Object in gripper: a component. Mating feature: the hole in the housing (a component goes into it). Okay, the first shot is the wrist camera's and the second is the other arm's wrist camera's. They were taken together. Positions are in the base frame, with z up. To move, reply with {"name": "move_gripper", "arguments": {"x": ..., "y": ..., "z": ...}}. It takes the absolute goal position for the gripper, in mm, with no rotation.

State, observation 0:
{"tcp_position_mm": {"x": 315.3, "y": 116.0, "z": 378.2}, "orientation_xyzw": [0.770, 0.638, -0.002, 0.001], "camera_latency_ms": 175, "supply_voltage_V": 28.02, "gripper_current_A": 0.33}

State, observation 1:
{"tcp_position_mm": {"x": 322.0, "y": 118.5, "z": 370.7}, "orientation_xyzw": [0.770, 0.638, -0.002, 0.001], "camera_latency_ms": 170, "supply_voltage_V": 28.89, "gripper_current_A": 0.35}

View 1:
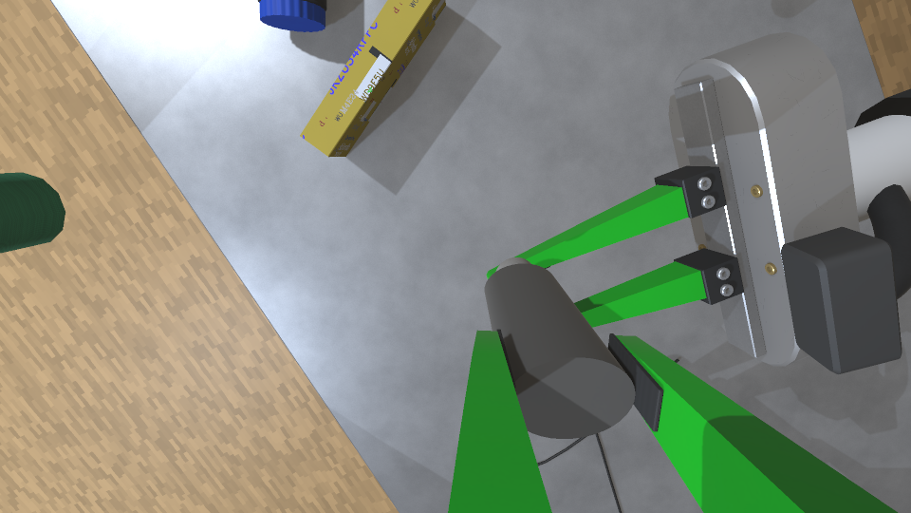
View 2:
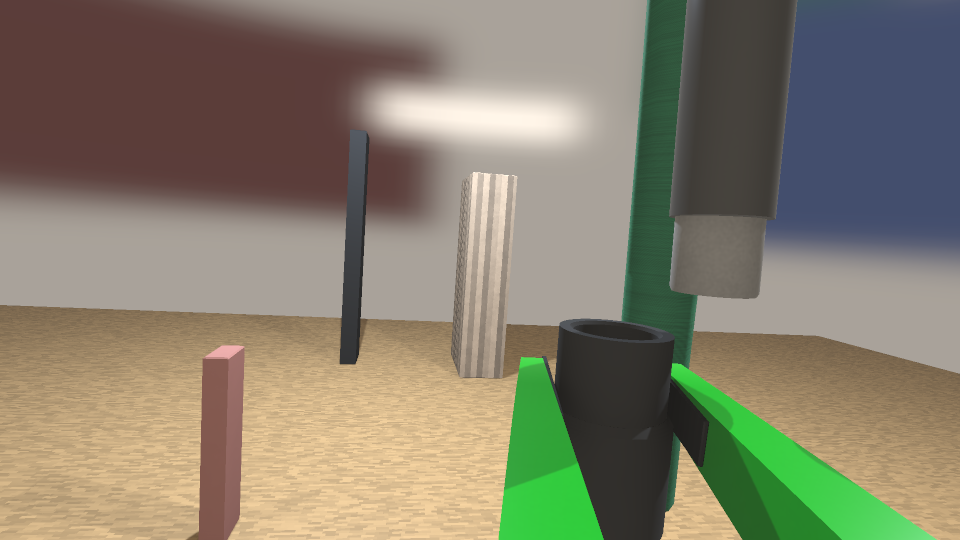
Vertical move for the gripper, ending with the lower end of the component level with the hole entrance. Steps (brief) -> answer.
Now at {"x": 322.0, "y": 118.5, "z": 370.7}
Move by {"x": 0.0, "y": 0.0, "z": -8.7}
x: 322.0 + 0.0 = 322.0
y: 118.5 + 0.0 = 118.5
z: 370.7 - 8.7 = 362.0
Final answer: {"name": "move_gripper", "arguments": {"x": 322.0, "y": 118.5, "z": 362.0}}
